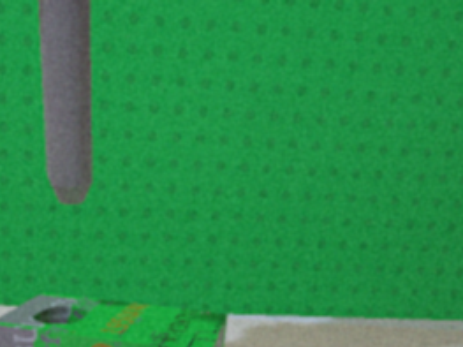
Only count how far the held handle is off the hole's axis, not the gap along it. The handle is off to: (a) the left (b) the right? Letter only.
b
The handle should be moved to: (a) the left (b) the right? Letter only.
a
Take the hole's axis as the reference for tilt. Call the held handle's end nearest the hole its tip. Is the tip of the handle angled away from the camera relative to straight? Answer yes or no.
yes
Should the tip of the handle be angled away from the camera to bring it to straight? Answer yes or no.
no
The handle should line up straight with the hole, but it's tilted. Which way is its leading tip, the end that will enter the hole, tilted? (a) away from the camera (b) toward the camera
a
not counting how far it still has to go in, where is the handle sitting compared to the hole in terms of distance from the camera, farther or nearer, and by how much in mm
farther, 2.5 mm
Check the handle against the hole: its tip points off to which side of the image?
Right
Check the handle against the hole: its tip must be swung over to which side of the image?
Left
